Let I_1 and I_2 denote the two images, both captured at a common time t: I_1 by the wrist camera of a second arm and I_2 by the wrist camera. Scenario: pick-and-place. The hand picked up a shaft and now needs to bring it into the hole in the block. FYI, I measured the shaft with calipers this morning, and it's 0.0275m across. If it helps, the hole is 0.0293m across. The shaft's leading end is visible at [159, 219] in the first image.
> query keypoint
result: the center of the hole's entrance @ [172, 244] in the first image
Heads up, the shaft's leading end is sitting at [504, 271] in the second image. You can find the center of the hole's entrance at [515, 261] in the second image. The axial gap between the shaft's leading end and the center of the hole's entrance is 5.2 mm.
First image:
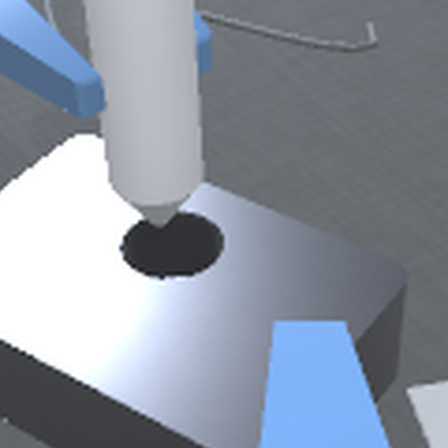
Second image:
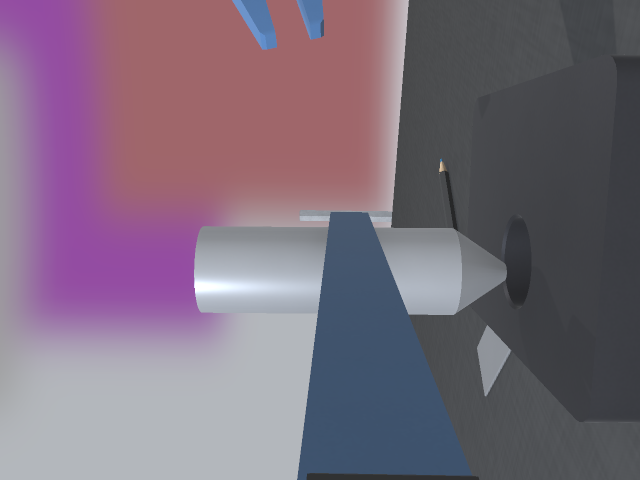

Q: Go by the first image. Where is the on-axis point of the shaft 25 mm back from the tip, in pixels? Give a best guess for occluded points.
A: [153, 151]
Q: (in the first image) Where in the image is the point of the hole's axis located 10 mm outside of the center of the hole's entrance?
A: [169, 218]
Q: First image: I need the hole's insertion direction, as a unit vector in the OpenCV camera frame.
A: [0.02, 0.70, 0.72]
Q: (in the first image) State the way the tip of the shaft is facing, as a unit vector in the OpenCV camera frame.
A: [0.01, 0.70, 0.71]
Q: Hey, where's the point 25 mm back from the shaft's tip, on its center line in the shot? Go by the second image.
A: [425, 271]
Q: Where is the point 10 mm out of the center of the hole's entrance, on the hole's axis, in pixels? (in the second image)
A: [484, 261]
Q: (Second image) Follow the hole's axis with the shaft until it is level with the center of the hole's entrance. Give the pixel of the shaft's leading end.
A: [520, 272]
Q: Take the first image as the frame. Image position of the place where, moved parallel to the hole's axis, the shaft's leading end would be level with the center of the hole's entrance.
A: [161, 233]
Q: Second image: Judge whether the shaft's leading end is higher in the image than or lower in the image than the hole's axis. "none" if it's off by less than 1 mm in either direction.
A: lower
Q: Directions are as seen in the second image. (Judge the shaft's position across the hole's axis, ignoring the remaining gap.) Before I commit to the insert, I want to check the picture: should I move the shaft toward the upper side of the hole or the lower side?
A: Move it toward the upper side in the picture.
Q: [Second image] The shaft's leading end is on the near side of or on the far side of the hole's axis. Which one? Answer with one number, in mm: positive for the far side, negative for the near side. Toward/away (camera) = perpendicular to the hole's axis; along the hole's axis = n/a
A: -5.4
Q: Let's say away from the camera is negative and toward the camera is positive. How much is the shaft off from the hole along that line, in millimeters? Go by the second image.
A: +5.4 mm
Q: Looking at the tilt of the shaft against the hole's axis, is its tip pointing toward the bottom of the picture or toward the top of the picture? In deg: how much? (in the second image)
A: 0 deg
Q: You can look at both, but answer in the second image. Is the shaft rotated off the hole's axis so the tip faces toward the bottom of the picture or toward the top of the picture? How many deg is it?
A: 0 deg
